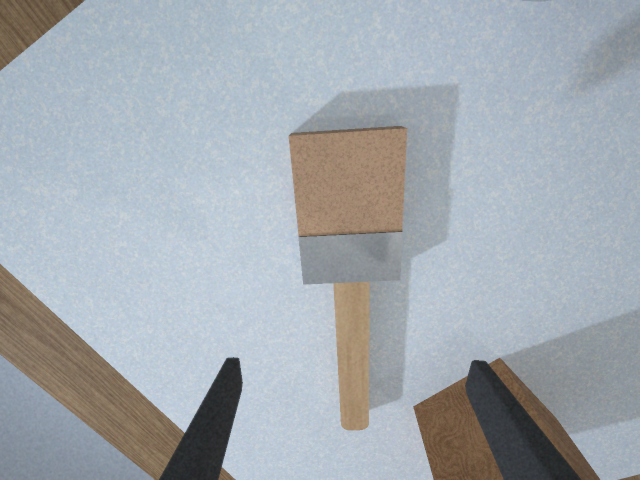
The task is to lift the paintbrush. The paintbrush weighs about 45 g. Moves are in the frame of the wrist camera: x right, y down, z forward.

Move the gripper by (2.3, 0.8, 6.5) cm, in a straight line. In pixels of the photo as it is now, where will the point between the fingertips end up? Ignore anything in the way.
(382, 337)

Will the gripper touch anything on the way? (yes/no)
no

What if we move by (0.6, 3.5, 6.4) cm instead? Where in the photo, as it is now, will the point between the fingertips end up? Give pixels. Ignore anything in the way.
(351, 387)

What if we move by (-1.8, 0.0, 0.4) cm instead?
(300, 368)

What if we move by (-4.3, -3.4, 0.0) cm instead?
(226, 272)
